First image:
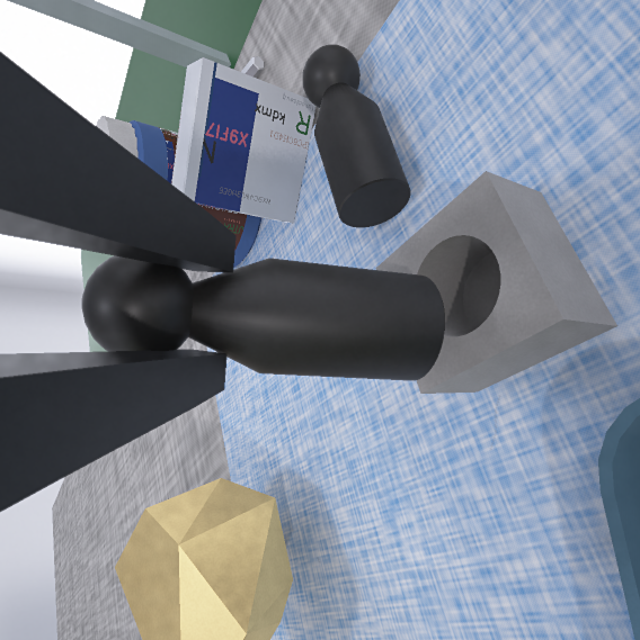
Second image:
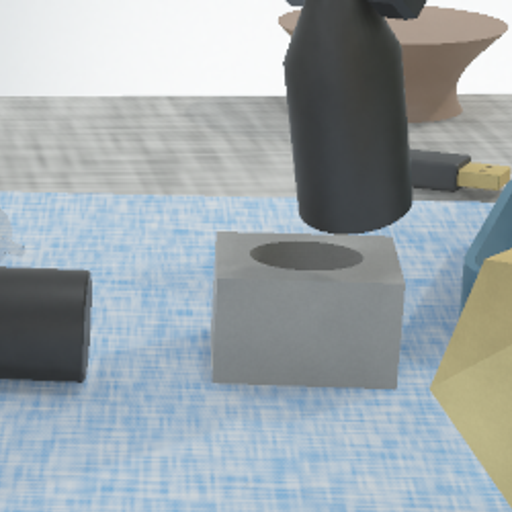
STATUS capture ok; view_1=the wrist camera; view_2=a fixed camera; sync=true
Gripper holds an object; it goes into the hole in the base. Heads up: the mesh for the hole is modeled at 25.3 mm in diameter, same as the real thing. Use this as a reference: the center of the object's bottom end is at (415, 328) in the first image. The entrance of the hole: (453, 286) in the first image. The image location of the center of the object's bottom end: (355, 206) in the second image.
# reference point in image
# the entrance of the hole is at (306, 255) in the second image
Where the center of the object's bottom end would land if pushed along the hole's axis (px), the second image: (351, 263)
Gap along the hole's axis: 12.8 mm
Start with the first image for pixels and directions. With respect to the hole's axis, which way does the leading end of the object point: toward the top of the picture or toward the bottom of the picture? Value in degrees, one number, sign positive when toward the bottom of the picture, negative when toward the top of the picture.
-1
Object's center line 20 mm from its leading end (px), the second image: (348, 125)
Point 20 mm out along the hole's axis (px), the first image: (396, 277)
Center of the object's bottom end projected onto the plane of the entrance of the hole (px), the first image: (450, 331)
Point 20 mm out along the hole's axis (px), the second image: (312, 167)
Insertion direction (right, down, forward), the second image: [0.00, 0.92, 0.39]
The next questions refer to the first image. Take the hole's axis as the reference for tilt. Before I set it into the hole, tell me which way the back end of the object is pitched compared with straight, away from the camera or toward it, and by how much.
Away from the camera by 18°
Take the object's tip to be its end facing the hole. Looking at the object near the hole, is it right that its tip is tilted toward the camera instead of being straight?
Yes
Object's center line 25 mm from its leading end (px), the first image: (314, 320)
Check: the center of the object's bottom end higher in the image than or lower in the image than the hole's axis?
Lower
